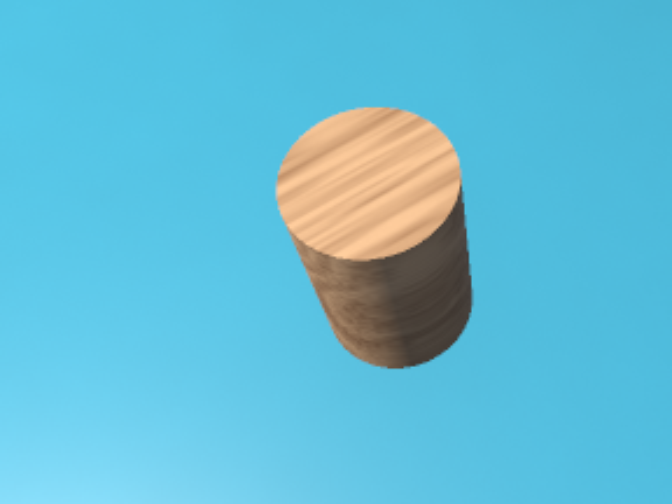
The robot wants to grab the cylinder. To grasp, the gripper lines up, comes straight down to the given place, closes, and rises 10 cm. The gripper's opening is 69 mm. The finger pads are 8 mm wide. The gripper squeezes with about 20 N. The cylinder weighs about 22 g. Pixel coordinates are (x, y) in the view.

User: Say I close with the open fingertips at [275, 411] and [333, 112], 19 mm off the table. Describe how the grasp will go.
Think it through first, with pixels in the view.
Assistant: Way in: clear.
The fingers overlap it by 28 mm from their tips.
They meet a corner or a slope.
That's too steep for friction to hold.
Answer: It slips out as the fingers close.
